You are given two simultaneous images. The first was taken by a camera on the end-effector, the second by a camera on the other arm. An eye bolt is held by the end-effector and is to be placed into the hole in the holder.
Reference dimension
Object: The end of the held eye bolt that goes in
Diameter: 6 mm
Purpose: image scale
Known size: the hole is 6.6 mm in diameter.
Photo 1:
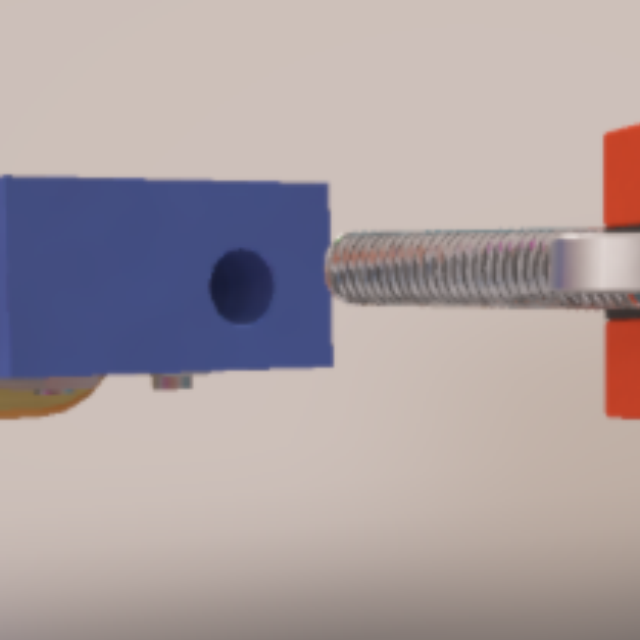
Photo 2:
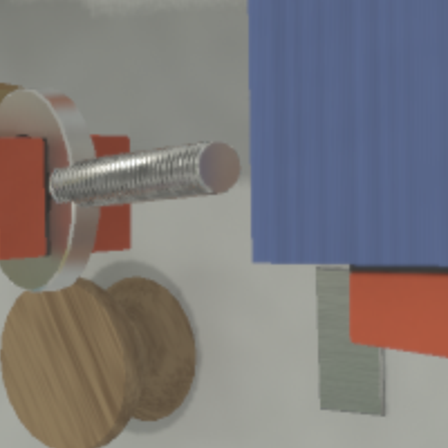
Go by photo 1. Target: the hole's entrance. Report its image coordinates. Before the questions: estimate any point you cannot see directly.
(243, 286)

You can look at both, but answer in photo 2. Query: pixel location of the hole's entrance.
(322, 169)

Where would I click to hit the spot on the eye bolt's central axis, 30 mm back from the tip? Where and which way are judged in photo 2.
(85, 183)

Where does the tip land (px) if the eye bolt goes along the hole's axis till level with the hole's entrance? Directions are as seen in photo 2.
(314, 161)

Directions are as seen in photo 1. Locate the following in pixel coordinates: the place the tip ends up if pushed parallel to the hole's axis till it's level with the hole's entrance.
(235, 274)

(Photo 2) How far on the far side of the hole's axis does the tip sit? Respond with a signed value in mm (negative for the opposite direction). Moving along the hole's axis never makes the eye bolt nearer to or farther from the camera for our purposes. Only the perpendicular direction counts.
-1.0

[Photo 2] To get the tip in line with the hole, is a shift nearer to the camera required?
no

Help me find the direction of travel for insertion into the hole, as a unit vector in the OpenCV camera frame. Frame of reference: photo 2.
[0.60, -0.03, -0.80]

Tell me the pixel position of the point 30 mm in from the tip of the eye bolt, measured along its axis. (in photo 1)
(611, 269)

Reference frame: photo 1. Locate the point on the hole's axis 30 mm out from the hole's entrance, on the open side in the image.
(462, 277)

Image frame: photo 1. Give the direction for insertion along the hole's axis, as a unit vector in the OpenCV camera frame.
[-0.62, -0.02, 0.78]

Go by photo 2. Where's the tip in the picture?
(219, 166)

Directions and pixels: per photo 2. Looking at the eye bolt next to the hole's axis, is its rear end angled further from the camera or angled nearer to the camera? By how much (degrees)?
further, 2°

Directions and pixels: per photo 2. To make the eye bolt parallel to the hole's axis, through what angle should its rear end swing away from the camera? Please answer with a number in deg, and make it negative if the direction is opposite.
-2

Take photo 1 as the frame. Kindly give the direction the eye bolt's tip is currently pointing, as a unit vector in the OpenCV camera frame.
[-0.65, -0.05, 0.76]

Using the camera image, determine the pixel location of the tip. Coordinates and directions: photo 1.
(350, 268)

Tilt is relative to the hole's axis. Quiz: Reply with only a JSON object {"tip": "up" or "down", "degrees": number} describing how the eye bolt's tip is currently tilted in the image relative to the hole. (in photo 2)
{"tip": "up", "degrees": 2}

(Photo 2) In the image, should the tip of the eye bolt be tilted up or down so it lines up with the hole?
down

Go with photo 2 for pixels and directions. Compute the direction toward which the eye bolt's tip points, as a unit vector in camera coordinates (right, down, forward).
[0.57, -0.06, -0.82]
